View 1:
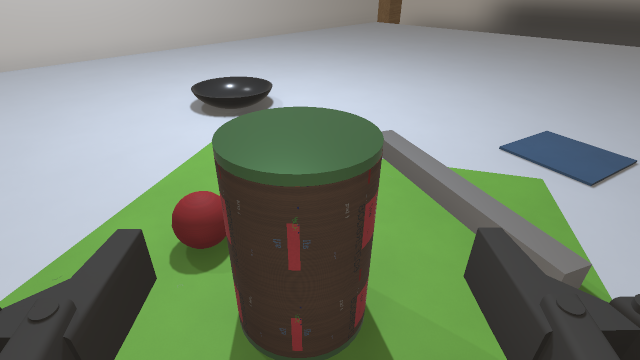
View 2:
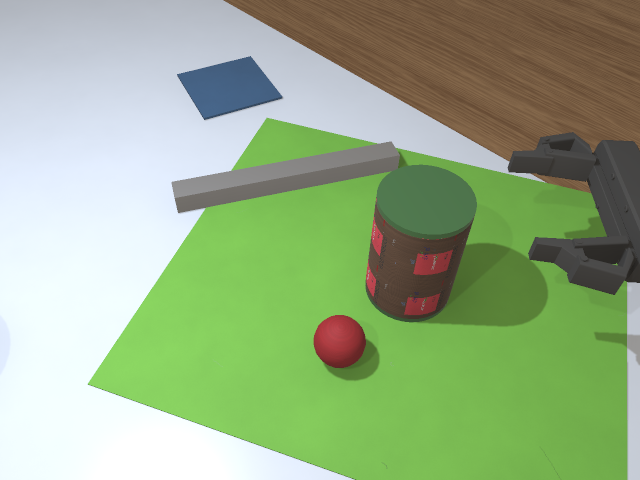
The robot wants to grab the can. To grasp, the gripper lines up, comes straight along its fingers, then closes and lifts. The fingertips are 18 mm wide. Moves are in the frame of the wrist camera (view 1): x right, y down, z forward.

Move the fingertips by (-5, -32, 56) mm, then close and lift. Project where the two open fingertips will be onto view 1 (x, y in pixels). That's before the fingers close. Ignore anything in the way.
(201, 150) and (402, 150)

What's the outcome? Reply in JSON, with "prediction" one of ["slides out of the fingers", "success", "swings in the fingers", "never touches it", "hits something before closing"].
{"prediction": "success"}
